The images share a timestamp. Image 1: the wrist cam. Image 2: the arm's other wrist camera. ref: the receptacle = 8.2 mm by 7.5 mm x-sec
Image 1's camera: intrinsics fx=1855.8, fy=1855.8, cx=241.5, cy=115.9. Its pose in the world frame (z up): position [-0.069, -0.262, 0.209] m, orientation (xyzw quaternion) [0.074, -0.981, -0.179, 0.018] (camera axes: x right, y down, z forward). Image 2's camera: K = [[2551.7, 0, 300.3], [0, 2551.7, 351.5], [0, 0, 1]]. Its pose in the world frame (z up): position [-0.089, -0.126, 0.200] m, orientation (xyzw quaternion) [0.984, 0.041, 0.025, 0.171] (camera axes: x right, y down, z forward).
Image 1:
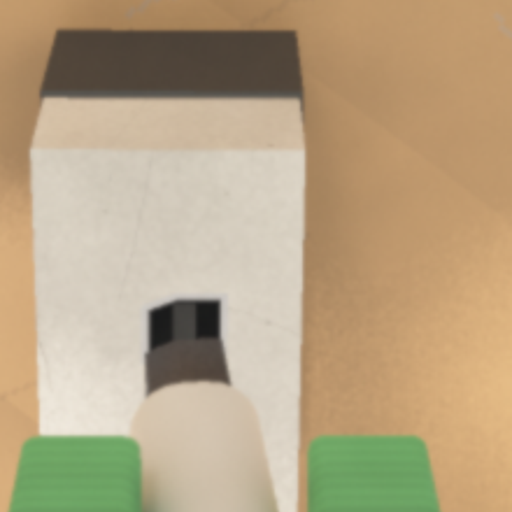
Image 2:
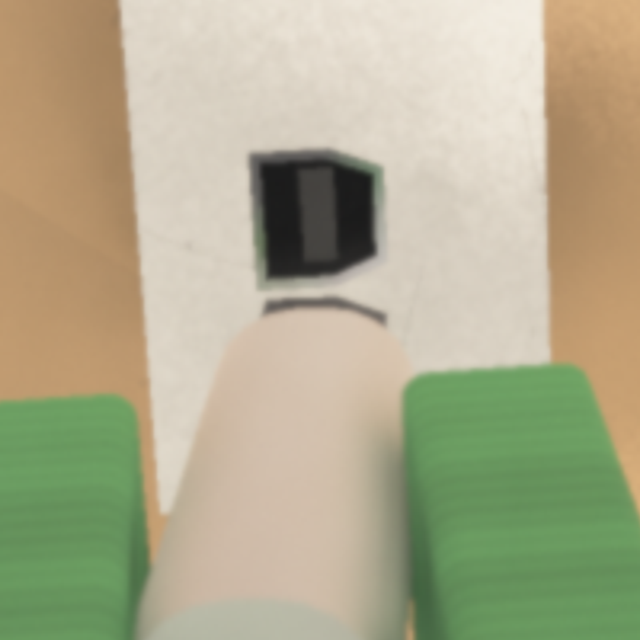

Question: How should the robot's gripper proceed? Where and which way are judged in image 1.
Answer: Swing the held connector's tail end 6° left and 2° towards the camera, pivoting on its tip. Shift the held connector 4 mm away from the camera. Then slide it straight in.

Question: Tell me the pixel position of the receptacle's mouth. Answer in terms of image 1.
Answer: (184, 335)

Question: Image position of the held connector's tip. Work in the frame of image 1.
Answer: (183, 375)

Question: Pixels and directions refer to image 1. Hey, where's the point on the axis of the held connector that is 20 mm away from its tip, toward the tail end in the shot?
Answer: (202, 498)

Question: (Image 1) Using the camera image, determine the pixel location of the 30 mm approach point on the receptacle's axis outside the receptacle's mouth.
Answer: (177, 493)

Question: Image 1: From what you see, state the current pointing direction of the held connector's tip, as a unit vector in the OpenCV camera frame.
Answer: [-0.11, -0.39, 0.91]

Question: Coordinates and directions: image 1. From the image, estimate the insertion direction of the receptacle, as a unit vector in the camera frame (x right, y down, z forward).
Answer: [-0.01, -0.35, 0.94]

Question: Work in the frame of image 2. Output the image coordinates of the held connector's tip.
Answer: (329, 358)

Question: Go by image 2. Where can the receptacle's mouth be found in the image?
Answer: (319, 218)

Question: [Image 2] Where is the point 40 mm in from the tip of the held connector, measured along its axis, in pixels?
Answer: (280, 621)

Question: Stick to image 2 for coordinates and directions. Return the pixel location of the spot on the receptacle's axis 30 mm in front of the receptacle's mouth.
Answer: (342, 374)

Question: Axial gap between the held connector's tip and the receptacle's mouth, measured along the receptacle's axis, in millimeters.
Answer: 16 mm

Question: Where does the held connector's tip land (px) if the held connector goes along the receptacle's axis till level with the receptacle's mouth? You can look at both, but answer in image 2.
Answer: (318, 276)

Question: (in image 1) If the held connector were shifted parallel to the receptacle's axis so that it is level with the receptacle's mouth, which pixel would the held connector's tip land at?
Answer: (186, 299)

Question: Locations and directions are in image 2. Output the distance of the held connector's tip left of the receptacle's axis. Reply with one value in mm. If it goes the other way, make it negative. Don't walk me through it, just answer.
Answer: +1
